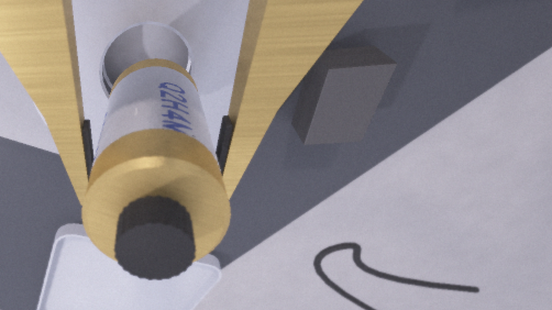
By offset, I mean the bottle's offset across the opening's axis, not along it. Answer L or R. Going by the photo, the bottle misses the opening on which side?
R
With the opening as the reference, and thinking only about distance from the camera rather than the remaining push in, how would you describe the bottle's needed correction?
Closer to the camera
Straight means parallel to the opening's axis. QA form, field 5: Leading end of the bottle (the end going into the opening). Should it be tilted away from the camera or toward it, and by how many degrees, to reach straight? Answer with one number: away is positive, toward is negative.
-6°
